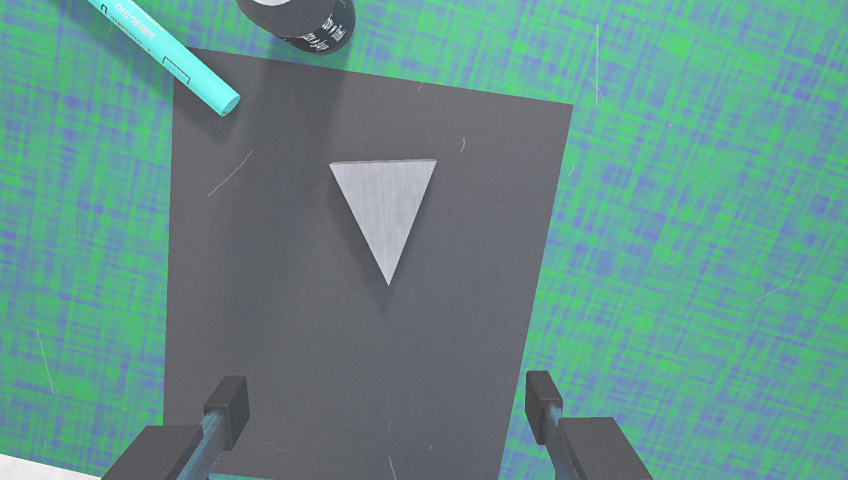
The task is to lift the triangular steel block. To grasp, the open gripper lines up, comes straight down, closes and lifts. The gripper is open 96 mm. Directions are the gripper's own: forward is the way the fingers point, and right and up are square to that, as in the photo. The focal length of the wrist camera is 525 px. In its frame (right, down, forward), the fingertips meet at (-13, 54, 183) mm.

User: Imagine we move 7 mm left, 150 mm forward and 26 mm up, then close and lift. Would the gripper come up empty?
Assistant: No

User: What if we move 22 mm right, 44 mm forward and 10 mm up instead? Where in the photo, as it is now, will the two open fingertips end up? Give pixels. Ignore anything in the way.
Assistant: (330, 319) and (555, 316)

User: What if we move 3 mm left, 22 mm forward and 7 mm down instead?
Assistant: (259, 382) and (505, 378)

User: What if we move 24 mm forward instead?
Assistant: (267, 364) and (512, 359)

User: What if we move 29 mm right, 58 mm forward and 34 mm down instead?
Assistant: (354, 396) and (558, 393)
